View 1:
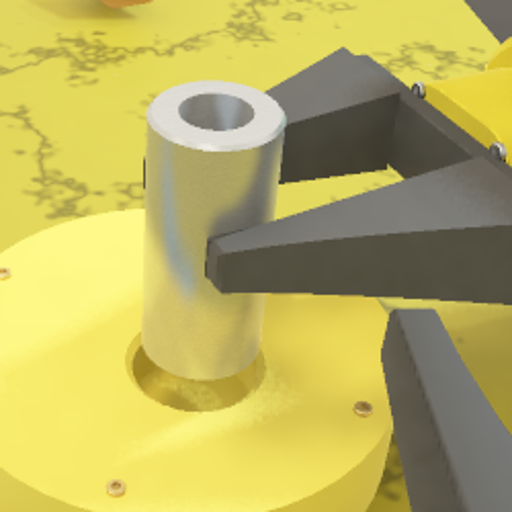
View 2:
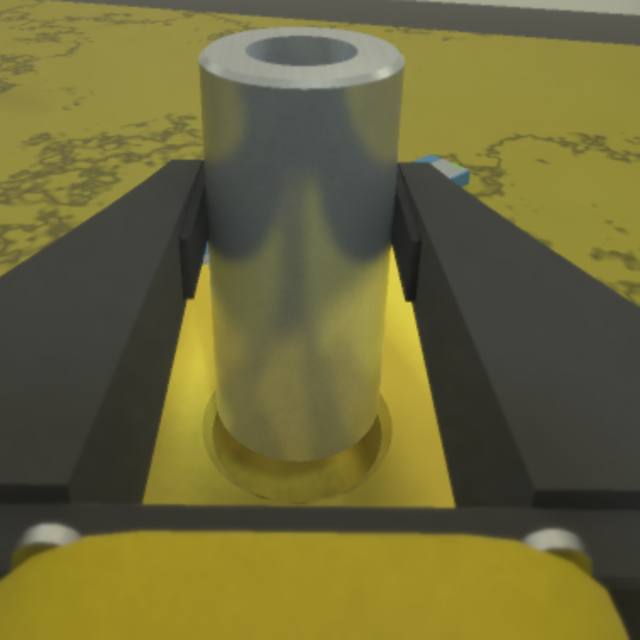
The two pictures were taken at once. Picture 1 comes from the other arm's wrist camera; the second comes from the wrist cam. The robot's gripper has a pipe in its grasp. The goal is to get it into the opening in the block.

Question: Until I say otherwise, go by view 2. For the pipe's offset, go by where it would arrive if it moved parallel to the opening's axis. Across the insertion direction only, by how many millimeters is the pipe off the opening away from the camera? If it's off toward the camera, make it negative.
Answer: -1.1 mm

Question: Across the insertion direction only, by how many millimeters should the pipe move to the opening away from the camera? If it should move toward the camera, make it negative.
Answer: +1.1 mm

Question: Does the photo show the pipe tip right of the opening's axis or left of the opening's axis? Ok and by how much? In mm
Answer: 0.0 mm

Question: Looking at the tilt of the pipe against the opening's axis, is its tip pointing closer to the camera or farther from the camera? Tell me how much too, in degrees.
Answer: 0°

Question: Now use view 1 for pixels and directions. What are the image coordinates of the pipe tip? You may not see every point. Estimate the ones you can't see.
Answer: [200, 338]

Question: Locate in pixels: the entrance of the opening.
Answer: [195, 361]

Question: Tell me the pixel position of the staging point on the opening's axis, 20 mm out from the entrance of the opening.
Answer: [199, 305]

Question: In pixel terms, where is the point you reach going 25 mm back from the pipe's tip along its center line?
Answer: [205, 265]

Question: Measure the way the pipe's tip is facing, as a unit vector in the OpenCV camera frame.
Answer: [-0.01, 0.80, 0.60]

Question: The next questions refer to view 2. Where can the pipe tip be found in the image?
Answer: [297, 392]

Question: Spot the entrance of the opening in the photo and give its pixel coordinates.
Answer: [297, 418]

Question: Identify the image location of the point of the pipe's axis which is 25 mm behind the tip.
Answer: [299, 287]

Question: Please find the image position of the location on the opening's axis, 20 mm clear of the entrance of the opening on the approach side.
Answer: [298, 340]

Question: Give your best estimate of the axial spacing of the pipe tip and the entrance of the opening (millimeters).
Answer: 8.0

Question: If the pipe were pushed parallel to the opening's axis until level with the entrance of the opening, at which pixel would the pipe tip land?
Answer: [297, 423]

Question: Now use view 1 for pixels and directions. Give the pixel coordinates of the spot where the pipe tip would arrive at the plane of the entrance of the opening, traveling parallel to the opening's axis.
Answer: [199, 360]
